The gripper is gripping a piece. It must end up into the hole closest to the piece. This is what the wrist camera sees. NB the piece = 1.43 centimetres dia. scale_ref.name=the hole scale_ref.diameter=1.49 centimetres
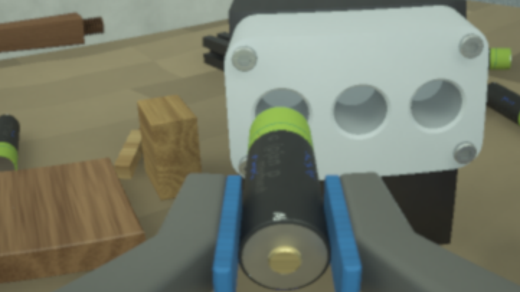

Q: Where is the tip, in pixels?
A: (279, 134)
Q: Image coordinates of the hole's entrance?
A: (282, 115)
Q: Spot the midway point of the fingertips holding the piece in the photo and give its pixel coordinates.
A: (283, 199)
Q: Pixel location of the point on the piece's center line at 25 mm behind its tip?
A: (281, 184)
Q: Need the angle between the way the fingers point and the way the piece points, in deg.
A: 0.0
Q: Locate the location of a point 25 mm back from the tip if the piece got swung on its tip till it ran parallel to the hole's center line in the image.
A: (277, 190)
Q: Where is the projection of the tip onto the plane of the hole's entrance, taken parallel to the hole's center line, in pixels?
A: (281, 98)
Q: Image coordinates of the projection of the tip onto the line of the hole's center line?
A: (280, 154)
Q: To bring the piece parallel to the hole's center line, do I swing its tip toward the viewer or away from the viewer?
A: toward
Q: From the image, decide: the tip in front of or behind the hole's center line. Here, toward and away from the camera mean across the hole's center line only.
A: in front
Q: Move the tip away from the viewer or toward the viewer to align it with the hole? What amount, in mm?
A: 5 mm away
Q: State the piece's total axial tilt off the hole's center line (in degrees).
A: 3.4
